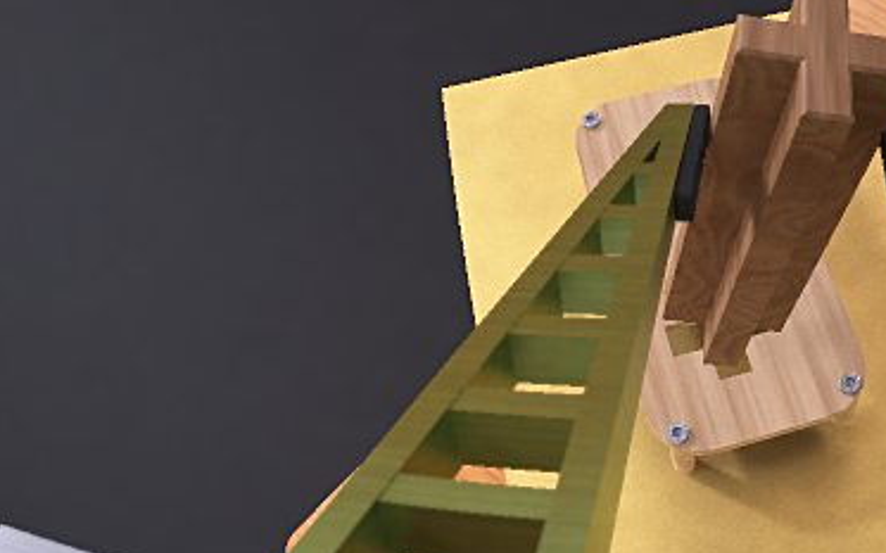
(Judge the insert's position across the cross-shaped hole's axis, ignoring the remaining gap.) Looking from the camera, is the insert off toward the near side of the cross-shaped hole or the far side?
Near side
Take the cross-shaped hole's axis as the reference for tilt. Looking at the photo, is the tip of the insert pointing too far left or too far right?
It's pointing too far left.
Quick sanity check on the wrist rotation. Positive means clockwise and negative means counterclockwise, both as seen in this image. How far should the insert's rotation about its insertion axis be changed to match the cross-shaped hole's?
-19°
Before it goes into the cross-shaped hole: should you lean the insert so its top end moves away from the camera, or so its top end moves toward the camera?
away
